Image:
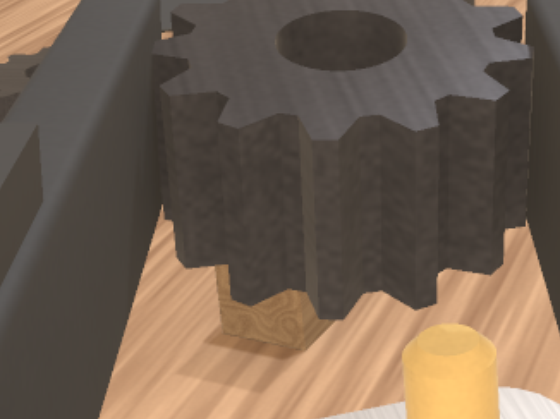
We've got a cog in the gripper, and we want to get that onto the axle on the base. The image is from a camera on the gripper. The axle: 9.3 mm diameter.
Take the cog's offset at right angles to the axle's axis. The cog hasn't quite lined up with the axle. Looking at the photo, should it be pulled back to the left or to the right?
It should be pulled back to the right.
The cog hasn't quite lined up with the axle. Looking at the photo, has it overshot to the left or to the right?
It has overshot to the left.
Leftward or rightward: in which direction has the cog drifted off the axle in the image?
Leftward
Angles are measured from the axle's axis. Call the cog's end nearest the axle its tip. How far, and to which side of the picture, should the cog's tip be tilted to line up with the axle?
3° to the right
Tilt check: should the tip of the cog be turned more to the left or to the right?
right
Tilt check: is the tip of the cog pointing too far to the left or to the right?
left
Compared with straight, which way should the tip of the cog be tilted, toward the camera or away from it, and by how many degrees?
Toward the camera, 10°
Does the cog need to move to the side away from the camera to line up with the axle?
Yes
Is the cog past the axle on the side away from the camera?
No
